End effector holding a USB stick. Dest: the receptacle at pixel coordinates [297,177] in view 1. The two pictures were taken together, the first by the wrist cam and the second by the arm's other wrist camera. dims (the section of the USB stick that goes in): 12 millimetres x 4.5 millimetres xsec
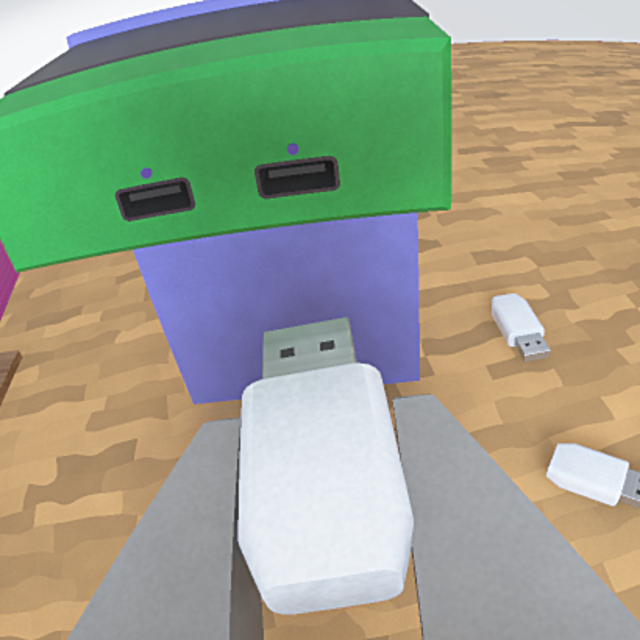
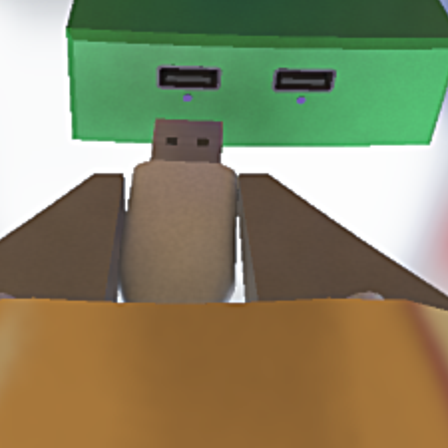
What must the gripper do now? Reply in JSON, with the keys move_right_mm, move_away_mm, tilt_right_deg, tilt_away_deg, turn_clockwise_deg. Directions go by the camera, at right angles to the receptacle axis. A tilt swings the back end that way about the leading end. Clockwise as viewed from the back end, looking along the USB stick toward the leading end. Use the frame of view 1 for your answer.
{"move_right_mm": -2.1, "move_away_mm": -10.5, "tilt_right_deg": -3, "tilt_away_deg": 4, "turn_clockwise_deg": 2}
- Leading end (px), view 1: (308, 336)
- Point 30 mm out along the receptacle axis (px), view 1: (292, 278)
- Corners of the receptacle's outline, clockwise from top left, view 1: (257, 168), (333, 159), (336, 186), (263, 195)
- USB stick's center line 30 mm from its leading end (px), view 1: (325, 515)
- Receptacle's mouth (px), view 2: (188, 78)
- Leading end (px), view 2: (189, 128)
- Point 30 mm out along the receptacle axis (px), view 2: (188, 173)
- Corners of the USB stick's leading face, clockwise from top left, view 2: (155, 117), (223, 120), (222, 138), (155, 135)
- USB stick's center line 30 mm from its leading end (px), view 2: (177, 265)
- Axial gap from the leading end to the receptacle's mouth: 29.2 mm
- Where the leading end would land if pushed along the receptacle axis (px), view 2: (188, 37)
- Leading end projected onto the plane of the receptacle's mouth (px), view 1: (308, 229)
